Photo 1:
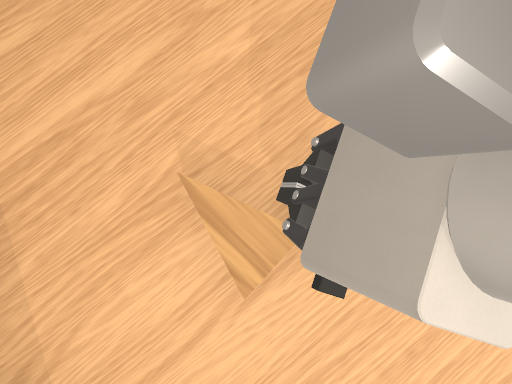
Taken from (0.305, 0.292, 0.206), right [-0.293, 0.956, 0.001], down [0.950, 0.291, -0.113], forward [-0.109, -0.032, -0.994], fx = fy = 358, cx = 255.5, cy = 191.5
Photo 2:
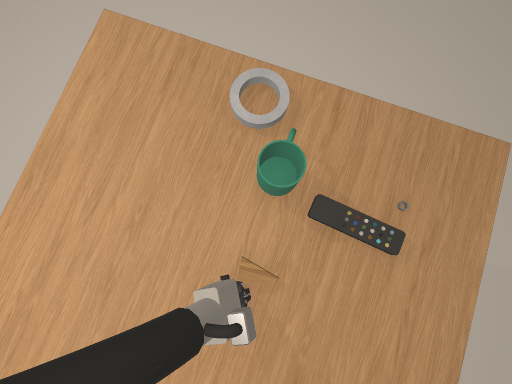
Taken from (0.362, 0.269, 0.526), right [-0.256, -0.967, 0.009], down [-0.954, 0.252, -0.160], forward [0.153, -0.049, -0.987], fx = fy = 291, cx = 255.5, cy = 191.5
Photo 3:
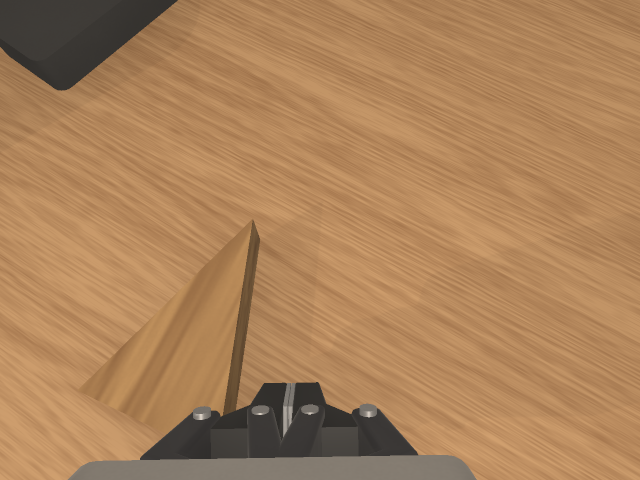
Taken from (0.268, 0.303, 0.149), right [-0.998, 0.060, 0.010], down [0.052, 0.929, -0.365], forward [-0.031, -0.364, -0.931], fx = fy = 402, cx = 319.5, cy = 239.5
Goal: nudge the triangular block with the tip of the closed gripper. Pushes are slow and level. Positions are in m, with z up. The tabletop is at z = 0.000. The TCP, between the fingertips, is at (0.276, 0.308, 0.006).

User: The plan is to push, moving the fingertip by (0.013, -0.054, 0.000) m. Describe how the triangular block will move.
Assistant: It slides, and turns counterclockwise by about 10° (seen from above).
